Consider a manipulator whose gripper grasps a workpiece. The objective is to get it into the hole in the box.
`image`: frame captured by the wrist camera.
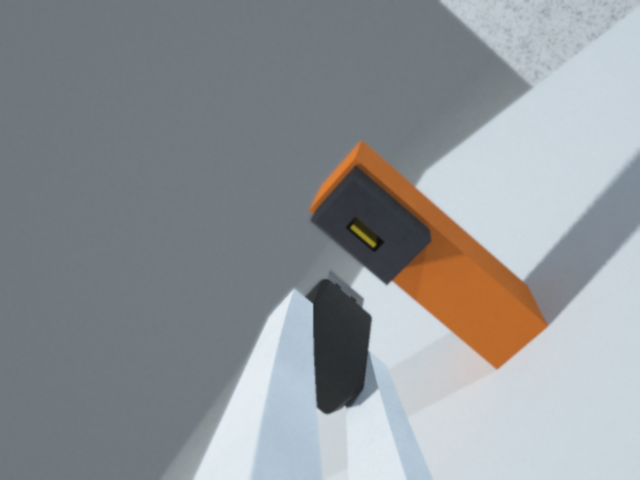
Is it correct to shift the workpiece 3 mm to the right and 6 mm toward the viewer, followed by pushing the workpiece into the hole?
Yes. It's already straight, so go ahead.
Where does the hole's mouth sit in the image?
[365, 234]
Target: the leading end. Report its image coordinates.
[342, 289]
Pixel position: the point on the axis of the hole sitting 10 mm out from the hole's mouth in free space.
[363, 245]
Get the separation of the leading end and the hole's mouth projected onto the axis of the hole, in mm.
32 mm
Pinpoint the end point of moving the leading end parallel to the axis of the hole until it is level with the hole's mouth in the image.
[351, 249]
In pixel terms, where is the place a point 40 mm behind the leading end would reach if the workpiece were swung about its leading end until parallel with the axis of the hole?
[325, 366]
